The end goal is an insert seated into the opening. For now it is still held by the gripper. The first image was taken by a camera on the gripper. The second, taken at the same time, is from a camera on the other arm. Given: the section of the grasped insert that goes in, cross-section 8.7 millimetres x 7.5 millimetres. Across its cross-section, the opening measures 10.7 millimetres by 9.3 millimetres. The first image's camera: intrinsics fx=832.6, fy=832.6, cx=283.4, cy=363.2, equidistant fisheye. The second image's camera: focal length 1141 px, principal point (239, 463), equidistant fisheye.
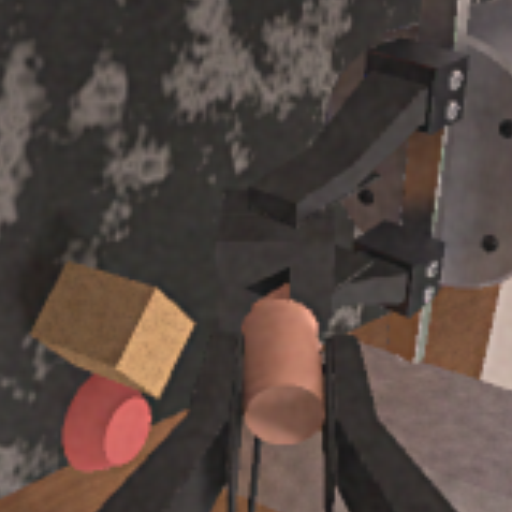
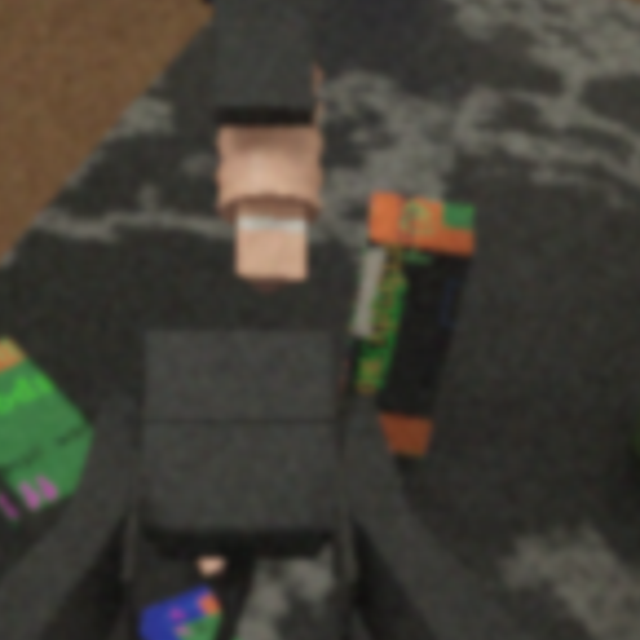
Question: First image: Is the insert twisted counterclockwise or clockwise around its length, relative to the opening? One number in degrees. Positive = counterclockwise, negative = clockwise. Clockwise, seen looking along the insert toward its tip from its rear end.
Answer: 6
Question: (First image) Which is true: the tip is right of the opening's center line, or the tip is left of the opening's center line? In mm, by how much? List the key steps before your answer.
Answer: Tip at (277, 302), opening at (274, 288)
Gap along the axis ≈ 10.8 mm
Pushed straight in, it lands at (278, 272)
Its miss has a component of 3.3 px right
Scale that way ≈ 4.92 px/mm
Offset = 3.3 / 4.92 = 0.7 mm
Final answer: 0.7 mm right
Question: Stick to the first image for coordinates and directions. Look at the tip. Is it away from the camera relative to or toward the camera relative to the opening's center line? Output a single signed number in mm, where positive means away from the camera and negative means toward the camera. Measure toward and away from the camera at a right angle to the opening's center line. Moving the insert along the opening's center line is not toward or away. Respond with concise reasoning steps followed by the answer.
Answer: The first image: tip at (277, 302), opening at (274, 288)
The second image: tip at (269, 281), opening at (239, 361)
Let g be the gap along the axis, d the offset away from the first image's camera, and s the offset to the right in the first image
s ≈ 0.7 mm
In the first image it looks 2.6 mm out along the axis: 0.55 g + 0.84 d = 2.6
In the second image it looks 10.5 mm out along the axis: 0.95 g - 0.01 d + 0.3 s = 10.5
Solving: g = 10.8 mm, d = -4.0 mm
Final answer: -4.0
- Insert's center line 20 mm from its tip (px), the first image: (281, 365)
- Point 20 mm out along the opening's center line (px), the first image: (272, 347)
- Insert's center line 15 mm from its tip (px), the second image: (269, 177)
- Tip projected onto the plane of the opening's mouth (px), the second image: (269, 360)
